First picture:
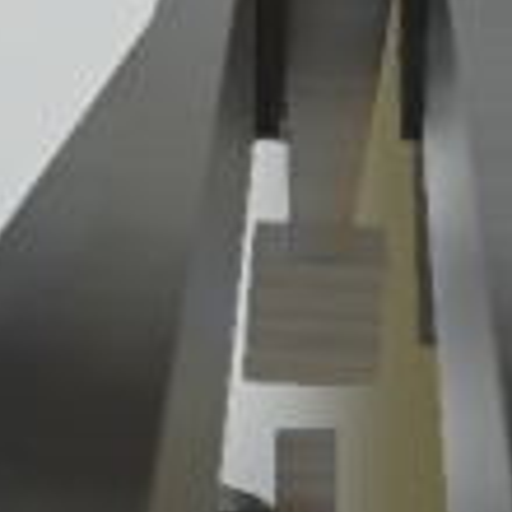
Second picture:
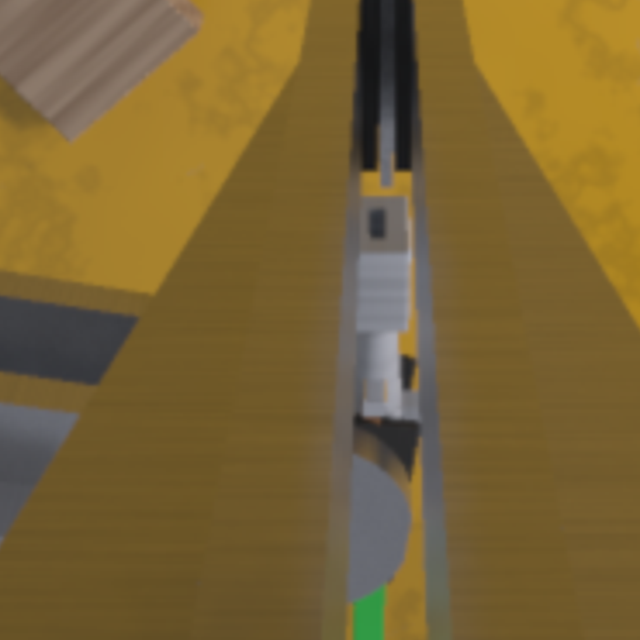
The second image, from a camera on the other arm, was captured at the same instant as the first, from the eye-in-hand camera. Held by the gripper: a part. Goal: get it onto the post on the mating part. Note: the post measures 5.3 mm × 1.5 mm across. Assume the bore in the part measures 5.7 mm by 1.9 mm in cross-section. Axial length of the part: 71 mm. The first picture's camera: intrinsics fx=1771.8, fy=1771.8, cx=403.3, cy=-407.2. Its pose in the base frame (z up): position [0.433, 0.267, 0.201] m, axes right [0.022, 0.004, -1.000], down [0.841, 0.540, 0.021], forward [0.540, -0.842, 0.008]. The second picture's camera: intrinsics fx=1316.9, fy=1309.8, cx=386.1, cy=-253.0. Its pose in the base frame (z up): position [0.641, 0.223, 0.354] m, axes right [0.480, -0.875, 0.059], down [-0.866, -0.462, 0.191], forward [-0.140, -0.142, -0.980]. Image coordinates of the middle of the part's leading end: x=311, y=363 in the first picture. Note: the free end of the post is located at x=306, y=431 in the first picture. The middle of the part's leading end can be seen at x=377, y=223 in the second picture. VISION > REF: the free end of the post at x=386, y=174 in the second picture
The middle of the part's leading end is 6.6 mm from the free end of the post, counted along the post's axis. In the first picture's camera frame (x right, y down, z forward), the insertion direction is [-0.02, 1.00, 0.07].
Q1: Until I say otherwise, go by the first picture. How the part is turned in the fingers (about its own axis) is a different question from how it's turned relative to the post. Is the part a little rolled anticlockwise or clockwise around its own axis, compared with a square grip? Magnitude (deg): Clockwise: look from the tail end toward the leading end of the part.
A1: 0°

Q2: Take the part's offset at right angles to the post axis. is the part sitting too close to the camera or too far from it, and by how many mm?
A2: too close to the camera, 1 mm

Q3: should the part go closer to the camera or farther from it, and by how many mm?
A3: farther from the camera, 1 mm

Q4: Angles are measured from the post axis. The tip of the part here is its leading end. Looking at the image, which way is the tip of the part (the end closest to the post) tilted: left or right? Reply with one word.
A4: left

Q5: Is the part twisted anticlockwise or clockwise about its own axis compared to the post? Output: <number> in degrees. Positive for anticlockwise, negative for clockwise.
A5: 0

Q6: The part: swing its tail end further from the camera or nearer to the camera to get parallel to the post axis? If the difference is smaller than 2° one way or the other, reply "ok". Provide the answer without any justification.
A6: ok
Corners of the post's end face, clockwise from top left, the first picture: x=276, y=427, x=337, y=427, x=337, y=436, x=275, y=436
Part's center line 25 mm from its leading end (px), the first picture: x=332, y=77
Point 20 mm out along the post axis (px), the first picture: x=310, y=204
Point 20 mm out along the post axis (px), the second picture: x=386, y=323
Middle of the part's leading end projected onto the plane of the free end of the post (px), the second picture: x=377, y=173
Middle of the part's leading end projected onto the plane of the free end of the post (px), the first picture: x=310, y=438
